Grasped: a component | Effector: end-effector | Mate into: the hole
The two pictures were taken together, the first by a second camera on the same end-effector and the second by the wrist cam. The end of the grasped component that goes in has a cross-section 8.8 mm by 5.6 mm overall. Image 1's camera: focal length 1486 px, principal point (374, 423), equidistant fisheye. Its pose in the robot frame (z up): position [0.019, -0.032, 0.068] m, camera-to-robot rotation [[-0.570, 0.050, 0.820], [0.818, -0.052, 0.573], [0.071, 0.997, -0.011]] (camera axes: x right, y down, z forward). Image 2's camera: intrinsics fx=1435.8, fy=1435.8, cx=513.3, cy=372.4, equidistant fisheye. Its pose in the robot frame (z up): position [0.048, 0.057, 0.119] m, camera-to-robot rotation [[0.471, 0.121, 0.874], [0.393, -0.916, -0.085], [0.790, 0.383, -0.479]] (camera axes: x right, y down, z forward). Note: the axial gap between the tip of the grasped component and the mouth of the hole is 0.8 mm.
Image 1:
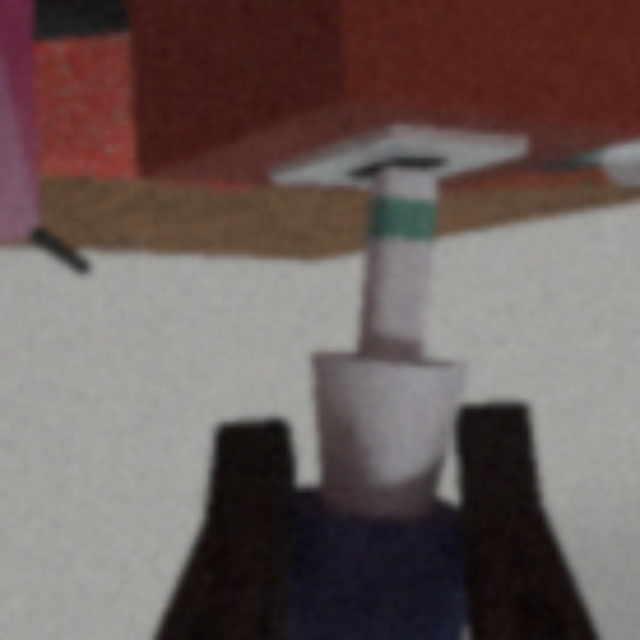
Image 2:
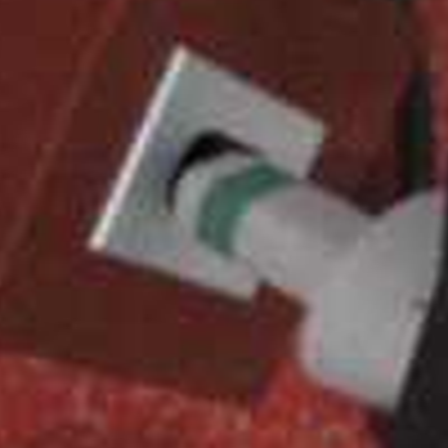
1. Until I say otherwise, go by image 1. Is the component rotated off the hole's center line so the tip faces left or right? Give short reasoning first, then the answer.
Tip at (405, 172)
30 mm back along its center line: (378, 486)
If it were straight, that would be at (428, 488)
The difference has a component of 49.6 px left
At about 10.56 px/mm, that's 49.6 / 10.56 = 4.7 mm
Its rear end leans asin(4.7 / 30) = 9° that way, so its tip points right
Answer: right
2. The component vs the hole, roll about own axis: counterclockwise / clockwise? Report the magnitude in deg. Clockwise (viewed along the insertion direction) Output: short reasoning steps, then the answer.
Across its tip, its midline runs from (380, 169) to (429, 174)
Matched to the hole, that would run from (385, 169) to (424, 175)
So it's rolled about 28° counterclockwise
Answer: 28° counterclockwise
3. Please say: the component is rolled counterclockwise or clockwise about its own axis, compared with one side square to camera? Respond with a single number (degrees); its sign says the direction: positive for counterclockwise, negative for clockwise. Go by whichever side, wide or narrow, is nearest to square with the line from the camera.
-10
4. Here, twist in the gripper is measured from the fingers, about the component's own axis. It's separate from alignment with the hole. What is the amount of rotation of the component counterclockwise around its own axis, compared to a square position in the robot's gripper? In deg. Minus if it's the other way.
-12
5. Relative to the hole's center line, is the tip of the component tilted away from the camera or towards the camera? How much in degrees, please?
5° towards
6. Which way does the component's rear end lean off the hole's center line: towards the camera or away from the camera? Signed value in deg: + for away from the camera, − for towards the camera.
5
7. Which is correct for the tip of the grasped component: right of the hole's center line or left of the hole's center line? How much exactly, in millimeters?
0.7 mm right
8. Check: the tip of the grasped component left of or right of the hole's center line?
right
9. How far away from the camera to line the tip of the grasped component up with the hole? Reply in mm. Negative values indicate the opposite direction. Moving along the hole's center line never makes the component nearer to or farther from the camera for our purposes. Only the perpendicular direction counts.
1.8
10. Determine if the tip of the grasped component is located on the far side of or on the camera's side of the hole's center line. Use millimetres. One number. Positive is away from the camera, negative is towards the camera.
-1.8
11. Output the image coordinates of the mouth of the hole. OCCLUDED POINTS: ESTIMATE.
(396, 168)
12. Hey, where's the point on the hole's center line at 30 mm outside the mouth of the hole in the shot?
(419, 480)
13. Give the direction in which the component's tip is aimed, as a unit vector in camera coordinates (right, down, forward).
[0.08, -0.99, -0.08]
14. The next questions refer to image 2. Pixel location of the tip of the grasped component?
(208, 186)
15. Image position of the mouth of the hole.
(219, 183)
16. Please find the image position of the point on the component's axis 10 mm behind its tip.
(306, 241)
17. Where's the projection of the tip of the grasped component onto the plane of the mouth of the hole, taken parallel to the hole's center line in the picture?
(201, 183)
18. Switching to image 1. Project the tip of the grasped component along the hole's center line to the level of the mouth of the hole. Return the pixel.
(404, 164)
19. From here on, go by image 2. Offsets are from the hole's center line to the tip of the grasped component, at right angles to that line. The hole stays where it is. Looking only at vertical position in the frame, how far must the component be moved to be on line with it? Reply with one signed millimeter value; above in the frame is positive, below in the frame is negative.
+0.6 mm
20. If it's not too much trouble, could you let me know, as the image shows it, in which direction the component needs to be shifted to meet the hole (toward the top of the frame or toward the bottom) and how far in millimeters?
Toward the top of the frame, 0.6 mm
